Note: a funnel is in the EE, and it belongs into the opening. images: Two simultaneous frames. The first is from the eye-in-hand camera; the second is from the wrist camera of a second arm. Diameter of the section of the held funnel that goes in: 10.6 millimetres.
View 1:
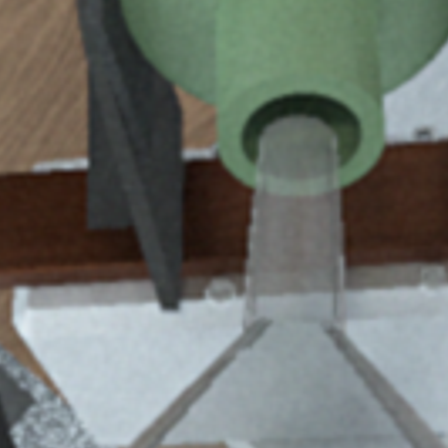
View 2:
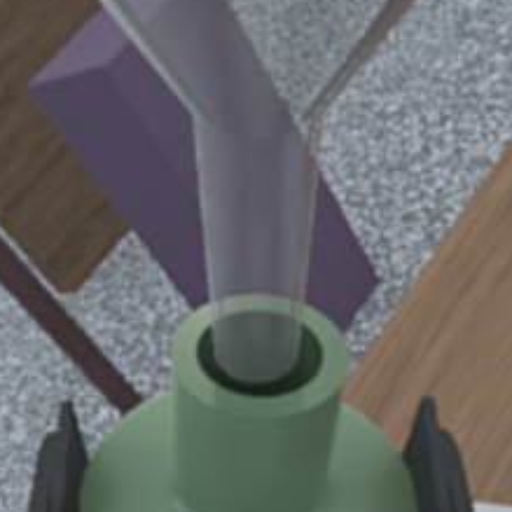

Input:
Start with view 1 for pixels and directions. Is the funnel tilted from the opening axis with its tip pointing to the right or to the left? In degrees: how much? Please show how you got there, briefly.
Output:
Tip at (298, 144)
30 mm back along its center line: (292, 370)
If it were straight, that would be at (307, 370)
The difference has a component of 14.5 px to the left
At about 10.28 px/mm, that's 14.5 / 10.28 = 1.4 mm
Its rear end leans asin(1.4 / 30) = 3° that way, so its tip points to the right
Answer: Right, 3°
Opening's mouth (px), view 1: (301, 138)
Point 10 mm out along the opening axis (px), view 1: (303, 207)
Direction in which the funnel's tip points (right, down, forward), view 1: [0.06, -0.86, 0.51]
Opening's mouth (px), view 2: (259, 351)
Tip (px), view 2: (256, 353)
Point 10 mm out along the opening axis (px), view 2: (265, 274)
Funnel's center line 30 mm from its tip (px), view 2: (258, 65)
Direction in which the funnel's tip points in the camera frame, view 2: [0.03, 0.67, 0.74]
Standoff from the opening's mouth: 0.3 mm
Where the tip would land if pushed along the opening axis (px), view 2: (256, 355)
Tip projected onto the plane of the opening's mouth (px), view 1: (298, 142)
